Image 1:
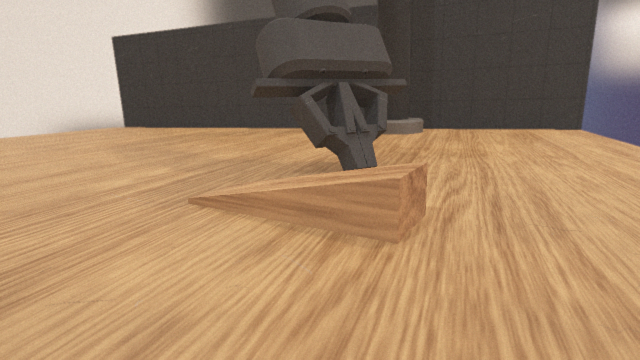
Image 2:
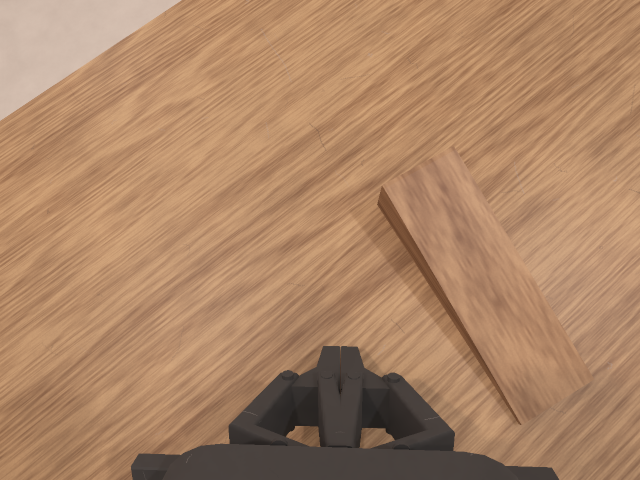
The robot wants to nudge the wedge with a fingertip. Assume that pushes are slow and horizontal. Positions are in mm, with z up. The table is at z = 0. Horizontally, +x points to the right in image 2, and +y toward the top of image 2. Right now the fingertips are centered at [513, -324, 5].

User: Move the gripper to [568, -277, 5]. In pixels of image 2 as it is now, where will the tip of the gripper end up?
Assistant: [453, 260]

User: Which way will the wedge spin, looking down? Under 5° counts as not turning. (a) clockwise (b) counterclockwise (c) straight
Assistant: c

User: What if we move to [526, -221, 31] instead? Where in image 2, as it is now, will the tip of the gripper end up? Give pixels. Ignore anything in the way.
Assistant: [365, 128]
